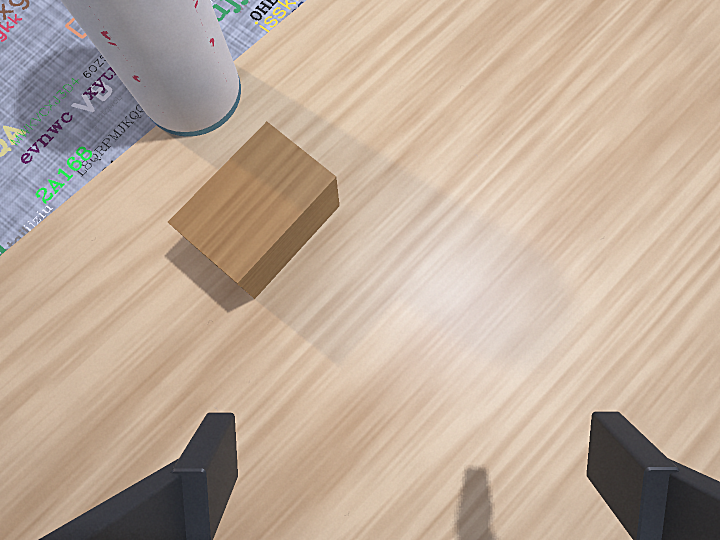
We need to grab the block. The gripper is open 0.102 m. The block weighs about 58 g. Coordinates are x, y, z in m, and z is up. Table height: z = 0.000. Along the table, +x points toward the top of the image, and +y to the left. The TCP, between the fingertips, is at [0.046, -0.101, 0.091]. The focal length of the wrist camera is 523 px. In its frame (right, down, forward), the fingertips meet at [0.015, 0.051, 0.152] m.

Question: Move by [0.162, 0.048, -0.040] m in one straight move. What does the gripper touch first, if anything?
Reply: The can
